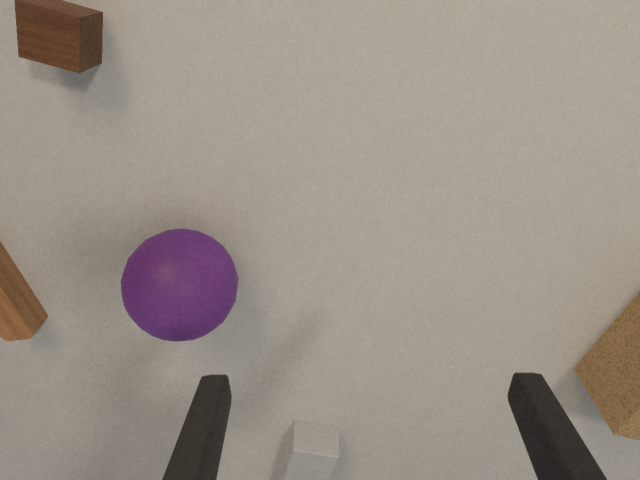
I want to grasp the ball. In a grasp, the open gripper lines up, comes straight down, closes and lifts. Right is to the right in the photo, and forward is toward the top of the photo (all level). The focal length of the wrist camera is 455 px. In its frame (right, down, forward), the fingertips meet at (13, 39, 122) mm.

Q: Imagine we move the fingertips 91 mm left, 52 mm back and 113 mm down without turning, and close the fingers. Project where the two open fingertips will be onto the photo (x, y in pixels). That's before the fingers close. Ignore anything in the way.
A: (110, 285) and (248, 283)

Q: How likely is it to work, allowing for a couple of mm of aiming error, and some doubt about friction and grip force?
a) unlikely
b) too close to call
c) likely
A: c

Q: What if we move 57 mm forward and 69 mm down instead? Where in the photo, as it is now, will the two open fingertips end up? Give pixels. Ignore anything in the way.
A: (249, 103) and (475, 99)

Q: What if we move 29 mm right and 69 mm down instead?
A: (333, 248) and (523, 246)
